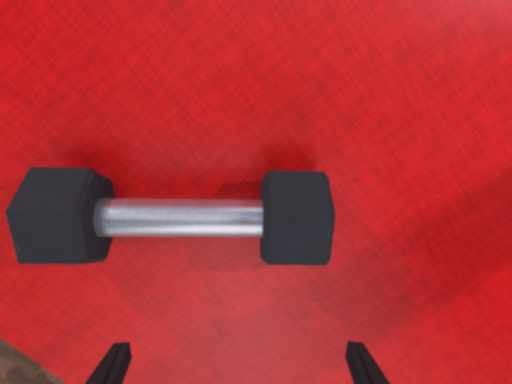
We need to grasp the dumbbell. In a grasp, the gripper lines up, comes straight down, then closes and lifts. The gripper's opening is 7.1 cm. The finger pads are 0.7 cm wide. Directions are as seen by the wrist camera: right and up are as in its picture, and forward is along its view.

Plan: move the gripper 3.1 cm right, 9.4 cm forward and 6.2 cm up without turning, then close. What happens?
It slips out of the fingers as they lift.

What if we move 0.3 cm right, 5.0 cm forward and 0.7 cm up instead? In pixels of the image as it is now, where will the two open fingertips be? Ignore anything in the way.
(176, 285) and (324, 285)

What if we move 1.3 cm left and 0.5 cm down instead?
(92, 365) and (308, 364)
